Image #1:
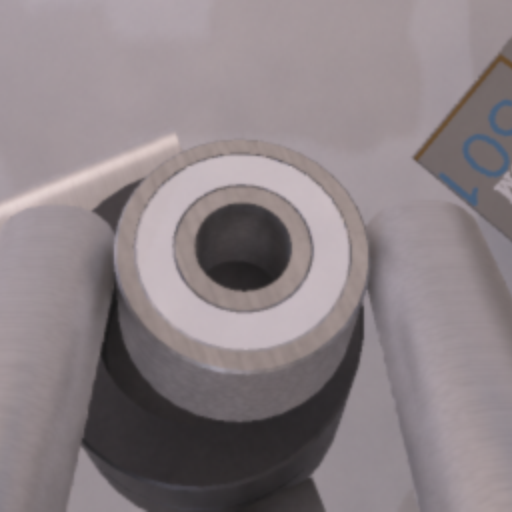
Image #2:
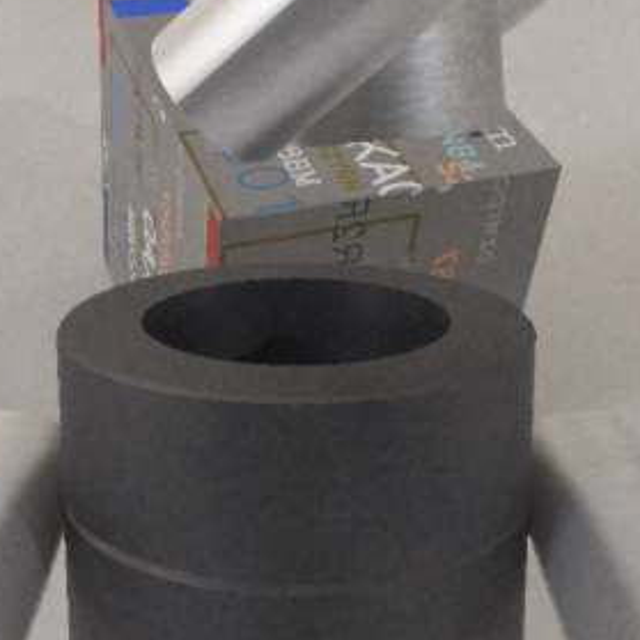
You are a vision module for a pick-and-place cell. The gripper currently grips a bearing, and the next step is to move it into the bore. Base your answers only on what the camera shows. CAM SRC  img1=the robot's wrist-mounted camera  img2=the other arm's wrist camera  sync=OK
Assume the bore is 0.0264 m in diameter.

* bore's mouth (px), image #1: x=201, y=312
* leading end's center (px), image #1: x=236, y=301
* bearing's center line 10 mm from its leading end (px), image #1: x=241, y=258
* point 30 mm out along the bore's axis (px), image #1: x=189, y=217
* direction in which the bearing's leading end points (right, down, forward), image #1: [-0.06, 0.65, 0.76]
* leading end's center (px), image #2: x=354, y=137
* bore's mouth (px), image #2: x=296, y=316
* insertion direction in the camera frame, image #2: [0.00, 0.98, 0.19]
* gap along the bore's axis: 15.0 mm
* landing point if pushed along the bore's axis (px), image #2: x=352, y=307
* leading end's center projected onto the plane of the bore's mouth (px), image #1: x=238, y=341
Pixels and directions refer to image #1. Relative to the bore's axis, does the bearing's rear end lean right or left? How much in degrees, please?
right, 4°
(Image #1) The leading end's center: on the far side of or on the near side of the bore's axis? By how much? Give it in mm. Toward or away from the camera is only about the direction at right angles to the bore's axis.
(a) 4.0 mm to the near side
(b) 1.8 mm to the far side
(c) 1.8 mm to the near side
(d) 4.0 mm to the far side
a
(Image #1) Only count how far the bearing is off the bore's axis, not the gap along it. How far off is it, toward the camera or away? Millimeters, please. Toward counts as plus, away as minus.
+4.0 mm
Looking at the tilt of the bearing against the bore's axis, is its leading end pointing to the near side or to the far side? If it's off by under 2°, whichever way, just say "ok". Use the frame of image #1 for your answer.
near side
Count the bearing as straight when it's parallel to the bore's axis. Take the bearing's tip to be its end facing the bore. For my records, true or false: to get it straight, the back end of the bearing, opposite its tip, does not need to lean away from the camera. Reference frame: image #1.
True
